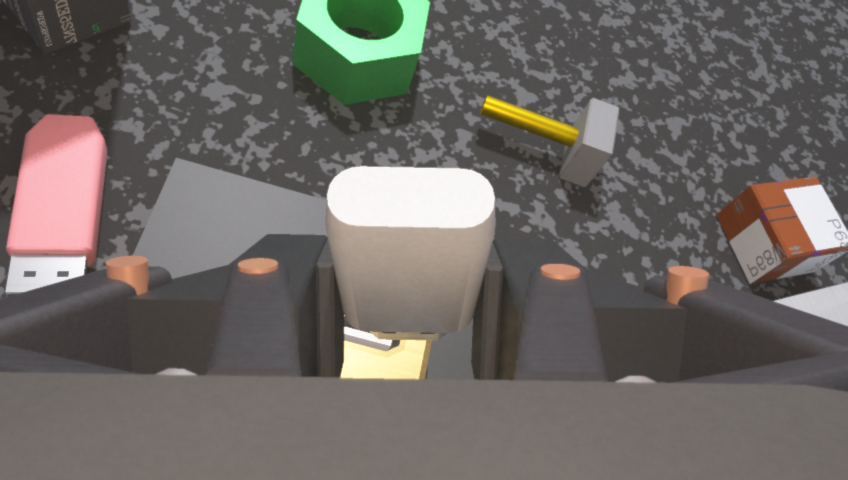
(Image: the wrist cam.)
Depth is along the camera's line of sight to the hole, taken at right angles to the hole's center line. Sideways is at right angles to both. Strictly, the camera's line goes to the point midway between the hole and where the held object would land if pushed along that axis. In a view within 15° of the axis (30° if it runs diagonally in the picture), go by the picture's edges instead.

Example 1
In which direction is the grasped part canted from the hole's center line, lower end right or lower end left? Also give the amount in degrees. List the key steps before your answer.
Lower end at [408, 327]
30 mm back along its center line: [410, 250]
If it were straight, that would be at [456, 245]
The difference has a component of 39.3 px left
At about 7.7 px/mm, that's 39.3 / 7.7 = 5.1 mm
Its back end leans asin(5.1 / 30) = 10° that way, so its lower end points right
Answer: right, 10 deg

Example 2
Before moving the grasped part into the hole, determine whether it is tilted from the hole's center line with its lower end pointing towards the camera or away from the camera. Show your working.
Lower end at [408, 327]
30 mm back along its center line: [410, 250]
If it were straight, that would be at [456, 245]
The difference has a component of 23.6 px towards the camera
At about 6.62 px/mm, that's 23.6 / 6.62 = 3.6 mm
Its back end leans asin(3.6 / 30) = 7° that way, so its lower end points away from the camera
Answer: away

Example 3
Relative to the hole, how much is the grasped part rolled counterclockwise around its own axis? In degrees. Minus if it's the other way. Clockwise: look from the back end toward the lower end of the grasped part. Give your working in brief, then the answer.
Across its lower end, its midline runs from [366, 326] to [450, 328]
Matched to the hole, that would run from [367, 319] to [450, 335]
So it's rolled about 10° counterclockwise
Answer: 10

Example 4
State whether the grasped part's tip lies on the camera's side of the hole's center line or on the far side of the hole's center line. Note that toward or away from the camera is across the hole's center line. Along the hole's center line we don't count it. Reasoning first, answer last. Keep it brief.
Lower end at [408, 327], hole at [363, 333]
Gap along the axis ≈ 17.8 mm
Pushed straight in, it lands at [388, 361]
Its miss has a component of 13.6 px towards the camera
Scale that way ≈ 5.01 px/mm
Offset = 13.6 / 5.01 = 2.7 mm
Answer: camera's side

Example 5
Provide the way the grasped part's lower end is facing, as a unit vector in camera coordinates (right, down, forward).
[-0.03, 0.44, 0.90]
